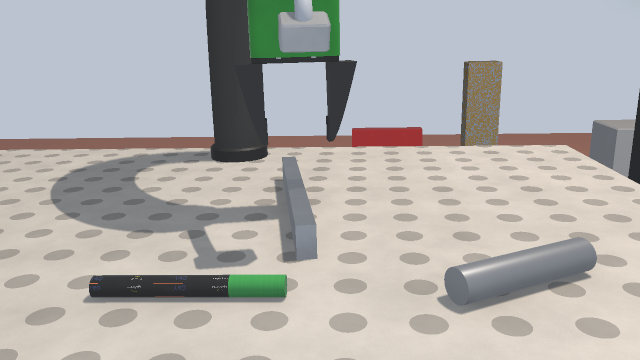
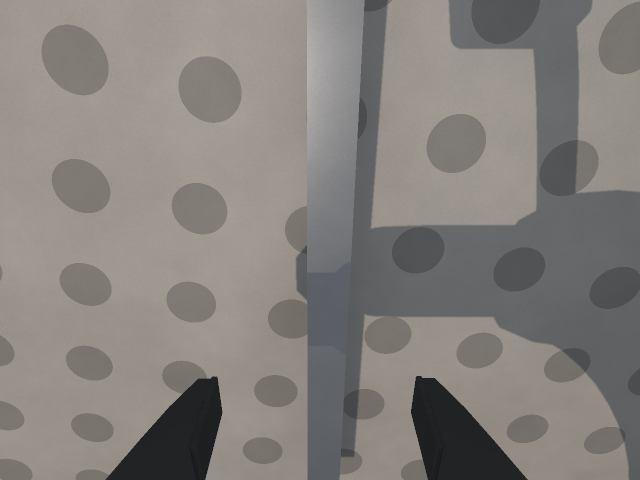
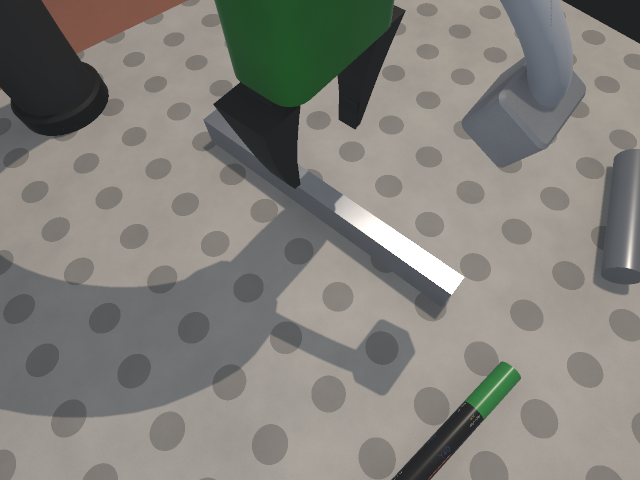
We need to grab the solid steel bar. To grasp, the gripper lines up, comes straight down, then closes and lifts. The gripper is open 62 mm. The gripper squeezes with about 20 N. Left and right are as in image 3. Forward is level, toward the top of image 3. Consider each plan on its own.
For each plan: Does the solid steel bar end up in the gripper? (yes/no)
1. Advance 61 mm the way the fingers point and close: yes
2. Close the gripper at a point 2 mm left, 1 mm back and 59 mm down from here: yes
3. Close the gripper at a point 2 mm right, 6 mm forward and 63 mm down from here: yes
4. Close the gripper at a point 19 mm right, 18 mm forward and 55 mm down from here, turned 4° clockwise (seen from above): no
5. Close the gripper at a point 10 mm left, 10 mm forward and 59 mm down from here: yes
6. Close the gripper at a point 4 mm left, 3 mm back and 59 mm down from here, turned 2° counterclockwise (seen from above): yes
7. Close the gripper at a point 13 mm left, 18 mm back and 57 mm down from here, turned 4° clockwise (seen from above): yes
